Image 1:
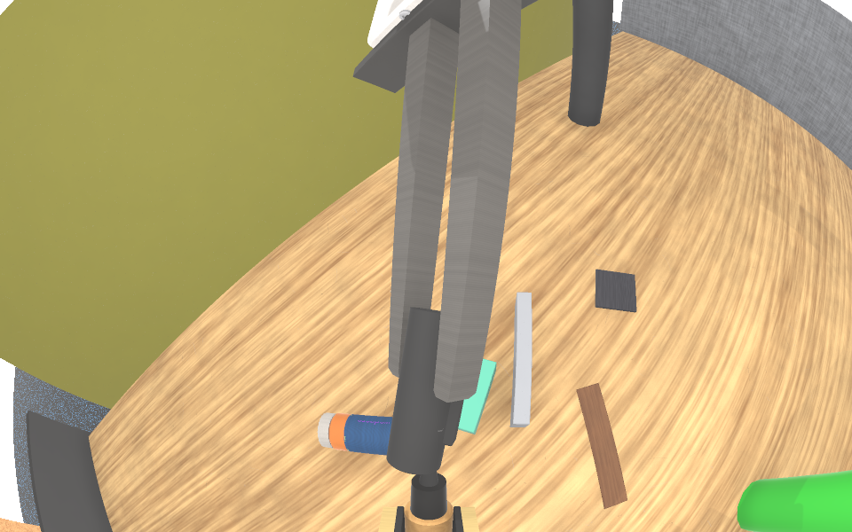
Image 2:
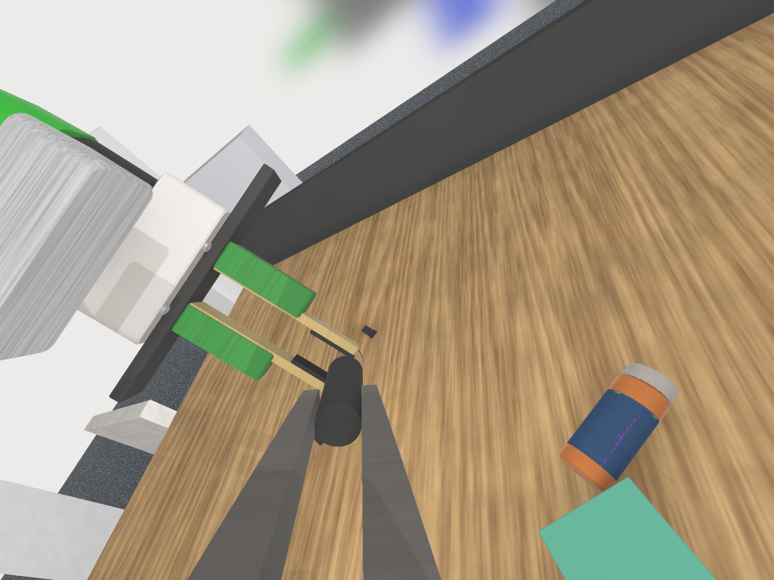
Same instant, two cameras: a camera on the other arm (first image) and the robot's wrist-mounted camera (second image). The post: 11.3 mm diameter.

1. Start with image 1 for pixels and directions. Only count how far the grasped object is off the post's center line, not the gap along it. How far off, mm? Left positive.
4.3 mm
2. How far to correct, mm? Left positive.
-4.3 mm
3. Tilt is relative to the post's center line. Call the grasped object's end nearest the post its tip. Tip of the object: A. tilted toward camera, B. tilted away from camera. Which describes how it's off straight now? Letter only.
A
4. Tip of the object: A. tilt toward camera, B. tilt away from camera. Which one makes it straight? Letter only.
B
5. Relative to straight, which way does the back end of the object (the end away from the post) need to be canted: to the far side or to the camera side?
Camera side
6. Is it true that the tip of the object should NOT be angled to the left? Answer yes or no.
yes
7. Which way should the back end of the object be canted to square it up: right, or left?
It should be canted left.
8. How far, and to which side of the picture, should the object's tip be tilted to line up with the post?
9° to the right
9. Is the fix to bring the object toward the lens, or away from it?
Away from the lens, 2.3 mm.
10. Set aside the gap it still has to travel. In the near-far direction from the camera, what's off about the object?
It's too near the camera.
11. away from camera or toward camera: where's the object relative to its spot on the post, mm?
toward camera, 2.3 mm
